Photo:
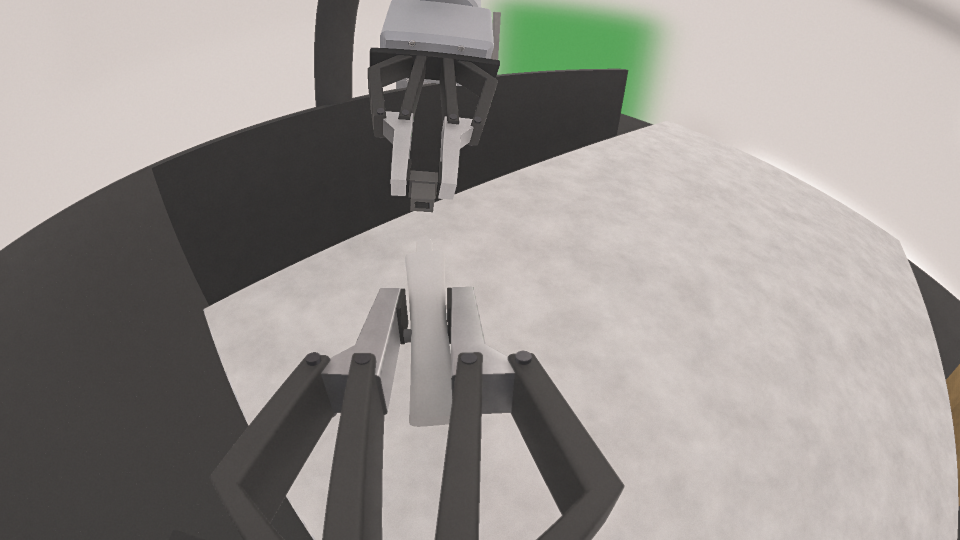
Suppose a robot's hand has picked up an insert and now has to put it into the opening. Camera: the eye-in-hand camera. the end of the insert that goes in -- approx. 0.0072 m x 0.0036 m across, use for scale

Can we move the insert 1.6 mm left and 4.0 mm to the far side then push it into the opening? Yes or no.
No. Tilt the insert's back end 3° left, pivoting on its tip. Turn it 9° clockwise, as seen from its back end. Then make that move, and guide it straight in.
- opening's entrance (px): (422, 205)
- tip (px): (424, 238)
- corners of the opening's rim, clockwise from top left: (414, 201), (429, 202), (429, 209), (414, 208)
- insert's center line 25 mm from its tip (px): (426, 279)
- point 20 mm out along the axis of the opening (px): (421, 230)
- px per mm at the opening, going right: 1.9
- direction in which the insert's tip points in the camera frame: [-0.13, -0.74, 0.66]
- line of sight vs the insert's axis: 43°
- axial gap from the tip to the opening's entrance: 29.2 mm
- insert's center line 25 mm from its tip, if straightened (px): (423, 279)
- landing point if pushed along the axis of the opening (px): (425, 199)
